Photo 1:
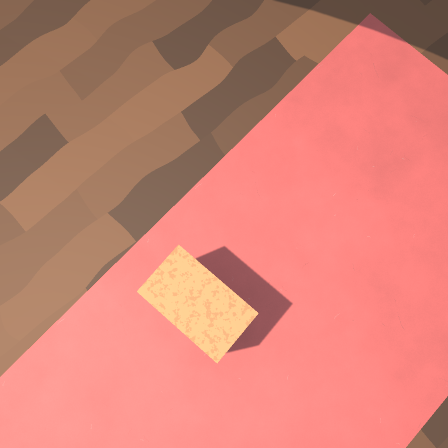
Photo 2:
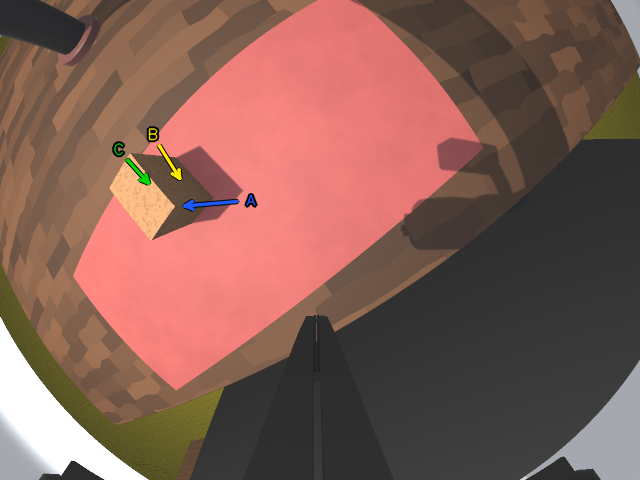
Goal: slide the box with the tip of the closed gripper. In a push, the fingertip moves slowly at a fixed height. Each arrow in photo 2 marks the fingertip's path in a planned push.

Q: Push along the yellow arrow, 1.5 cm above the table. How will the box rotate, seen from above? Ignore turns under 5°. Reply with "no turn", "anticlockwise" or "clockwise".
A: clockwise
